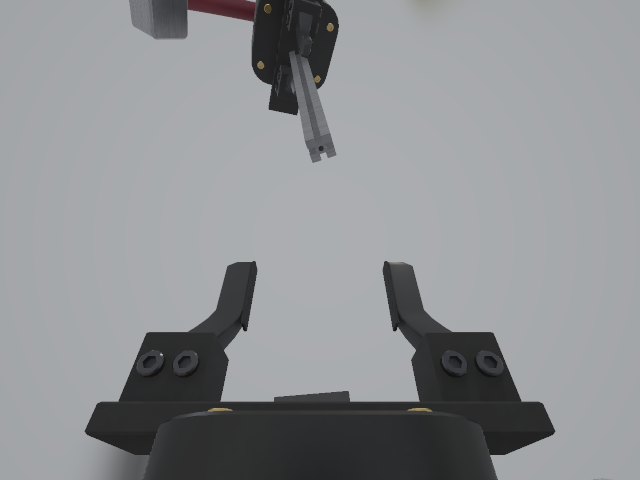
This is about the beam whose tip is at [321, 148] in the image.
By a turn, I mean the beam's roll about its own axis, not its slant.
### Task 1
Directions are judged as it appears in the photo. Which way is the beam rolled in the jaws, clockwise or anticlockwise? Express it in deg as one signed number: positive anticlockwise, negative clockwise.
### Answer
+32
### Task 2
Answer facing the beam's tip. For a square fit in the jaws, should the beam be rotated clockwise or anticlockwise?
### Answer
Clockwise
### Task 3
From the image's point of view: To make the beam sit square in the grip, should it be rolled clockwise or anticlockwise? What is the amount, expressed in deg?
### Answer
Clockwise, 32 degrees
